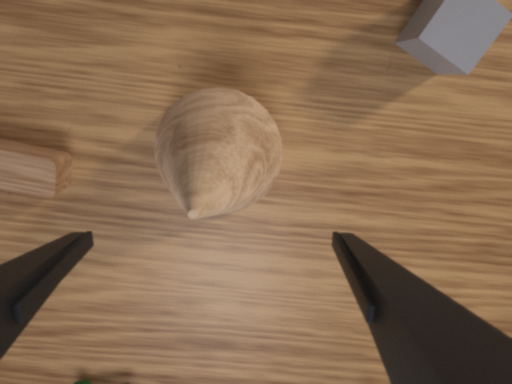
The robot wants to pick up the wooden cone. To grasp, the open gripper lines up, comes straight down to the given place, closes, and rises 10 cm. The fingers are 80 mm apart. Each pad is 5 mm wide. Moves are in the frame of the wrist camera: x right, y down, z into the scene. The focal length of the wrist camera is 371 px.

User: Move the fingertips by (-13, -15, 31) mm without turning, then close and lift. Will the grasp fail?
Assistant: No.

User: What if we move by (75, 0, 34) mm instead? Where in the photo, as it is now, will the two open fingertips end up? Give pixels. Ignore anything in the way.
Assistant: (303, 228) and (489, 228)

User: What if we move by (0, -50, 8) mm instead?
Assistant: (103, 95) and (327, 96)

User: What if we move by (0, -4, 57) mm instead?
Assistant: (144, 216) and (308, 216)

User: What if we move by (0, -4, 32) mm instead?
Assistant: (127, 218) and (316, 218)

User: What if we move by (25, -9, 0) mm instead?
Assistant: (169, 210) and (407, 210)

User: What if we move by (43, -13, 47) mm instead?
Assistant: (231, 196) and (404, 196)

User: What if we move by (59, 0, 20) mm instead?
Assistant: (268, 231) and (473, 232)
